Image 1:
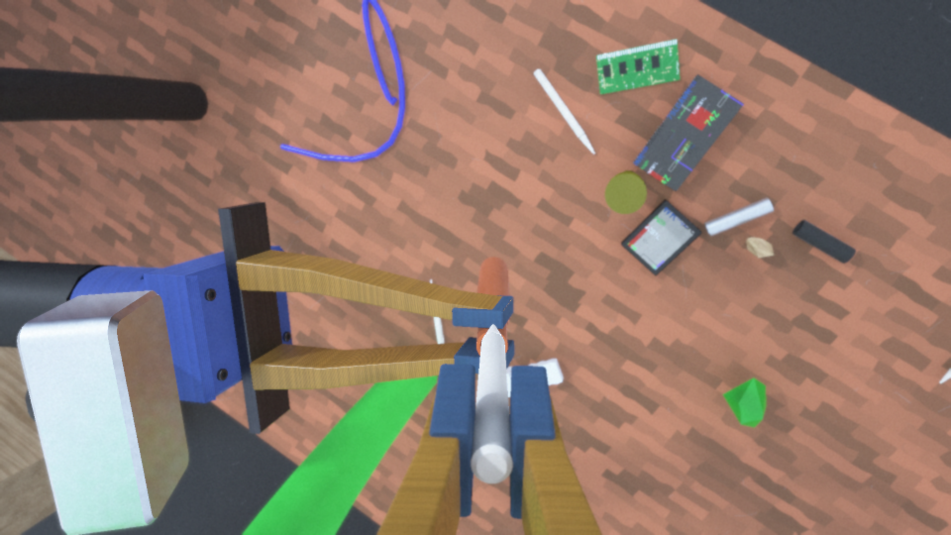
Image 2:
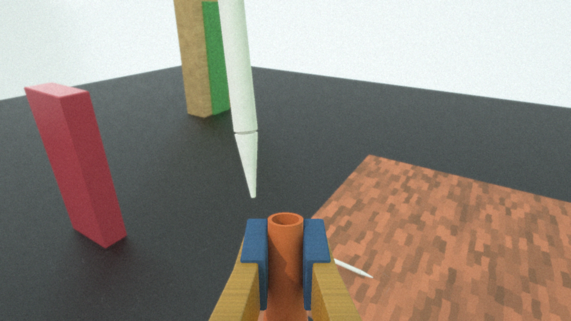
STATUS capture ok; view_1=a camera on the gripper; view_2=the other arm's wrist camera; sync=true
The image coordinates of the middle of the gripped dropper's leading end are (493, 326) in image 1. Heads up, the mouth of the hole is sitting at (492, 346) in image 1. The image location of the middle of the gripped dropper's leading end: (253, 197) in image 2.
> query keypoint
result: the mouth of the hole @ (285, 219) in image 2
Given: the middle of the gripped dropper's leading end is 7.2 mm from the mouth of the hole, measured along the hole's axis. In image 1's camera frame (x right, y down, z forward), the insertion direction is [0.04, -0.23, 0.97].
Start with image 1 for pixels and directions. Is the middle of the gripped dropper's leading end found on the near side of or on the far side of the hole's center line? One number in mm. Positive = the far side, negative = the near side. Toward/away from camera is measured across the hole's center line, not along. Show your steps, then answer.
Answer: Image 1: tip at (493, 326), hole at (492, 346)
Image 2: tip at (253, 197), hole at (285, 219)
Let g be the gap along the axis, d the offset away from image 1's camera, and s the offset to the right in image 1
s ≈ 0.3 mm
In image 1 it looks -6.8 mm out along the axis: 0.37 g + 0.93 d = -6.8
In image 2 it looks 6.9 mm out along the axis: 0.92 g - 0.02 d + 0.39 s = 6.9
Solving: g = 7.2 mm, d = -10.2 mm
=> -10.2

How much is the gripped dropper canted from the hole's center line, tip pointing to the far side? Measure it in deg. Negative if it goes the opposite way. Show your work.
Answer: If it were straight, the gripped dropper would be seen about 20° from end-on
It's seen about 15° from end-on
Its tail end leans 20 - 15 = 5° to the near side, so its tip points to the far side
=> +5
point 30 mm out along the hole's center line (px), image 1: (491, 382)
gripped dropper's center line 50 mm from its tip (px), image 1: (492, 376)
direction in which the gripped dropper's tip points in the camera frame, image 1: [0.04, -0.14, 0.99]
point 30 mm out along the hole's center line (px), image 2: (285, 125)
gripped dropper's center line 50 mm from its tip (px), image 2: (234, 29)
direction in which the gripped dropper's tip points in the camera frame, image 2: [0.09, 0.97, 0.21]
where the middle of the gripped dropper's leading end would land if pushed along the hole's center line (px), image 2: (253, 218)
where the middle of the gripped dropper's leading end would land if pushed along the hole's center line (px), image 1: (493, 319)

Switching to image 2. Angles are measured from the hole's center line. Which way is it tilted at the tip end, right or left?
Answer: right
